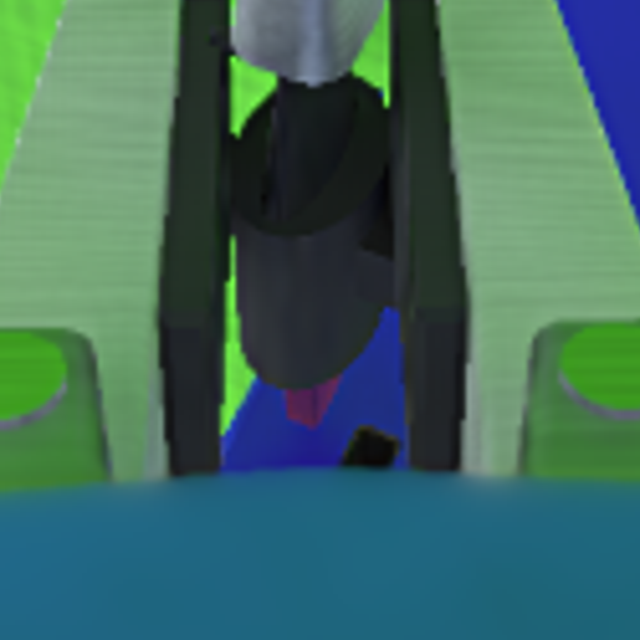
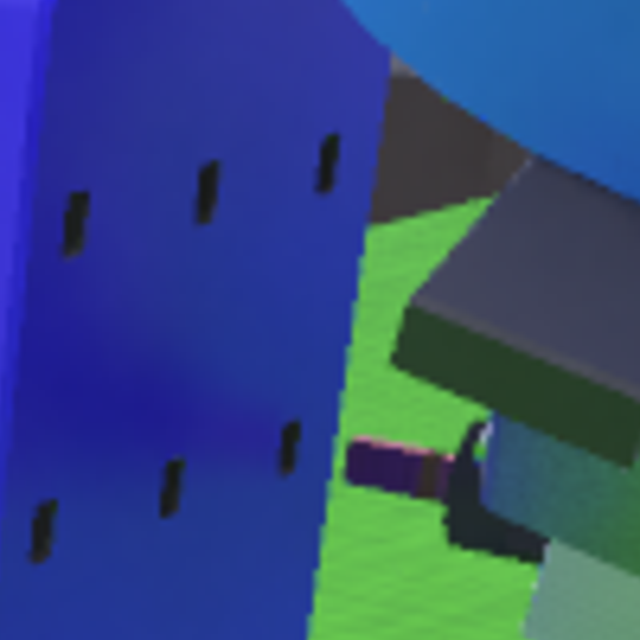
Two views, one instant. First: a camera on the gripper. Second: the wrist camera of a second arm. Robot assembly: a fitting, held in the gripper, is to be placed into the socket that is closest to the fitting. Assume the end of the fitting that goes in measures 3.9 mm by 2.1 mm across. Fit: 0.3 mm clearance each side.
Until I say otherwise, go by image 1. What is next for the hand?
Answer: Swing the fitting's tail end 2.6 deg to the right, pivoting on its tip. Shift the fitting 4 mm to the right and 2 mm toward the viewer. Then slide it straight in.
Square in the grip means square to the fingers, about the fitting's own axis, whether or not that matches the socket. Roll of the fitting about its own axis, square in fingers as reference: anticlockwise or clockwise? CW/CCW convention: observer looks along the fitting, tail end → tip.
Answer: clockwise
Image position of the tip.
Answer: (313, 397)
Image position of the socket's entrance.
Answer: (366, 463)
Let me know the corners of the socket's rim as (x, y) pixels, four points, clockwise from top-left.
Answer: (360, 424), (400, 441), (372, 503), (332, 486)
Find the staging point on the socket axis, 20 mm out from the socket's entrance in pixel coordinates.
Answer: (387, 299)
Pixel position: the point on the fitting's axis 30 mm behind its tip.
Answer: (310, 98)
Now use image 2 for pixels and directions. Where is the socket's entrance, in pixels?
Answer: (289, 448)
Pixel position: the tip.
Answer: (350, 458)
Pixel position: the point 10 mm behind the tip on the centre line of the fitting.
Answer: (461, 481)
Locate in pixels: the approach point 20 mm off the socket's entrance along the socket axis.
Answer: (509, 495)
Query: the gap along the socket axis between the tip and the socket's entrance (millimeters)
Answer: 4 mm
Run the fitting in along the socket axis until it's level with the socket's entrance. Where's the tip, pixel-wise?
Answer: (312, 450)
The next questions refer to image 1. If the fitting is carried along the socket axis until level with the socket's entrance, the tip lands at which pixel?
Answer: (311, 424)
